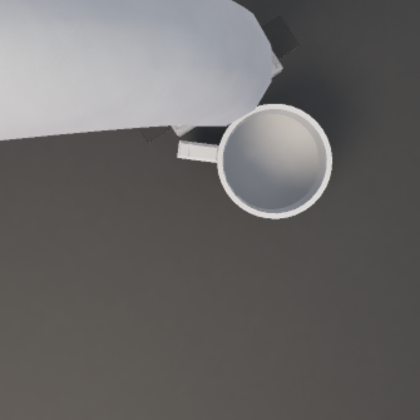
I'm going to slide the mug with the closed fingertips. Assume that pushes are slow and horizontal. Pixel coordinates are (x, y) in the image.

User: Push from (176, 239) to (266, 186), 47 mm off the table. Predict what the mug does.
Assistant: It slides, and turns counterclockwise by about 15° (seen from above).
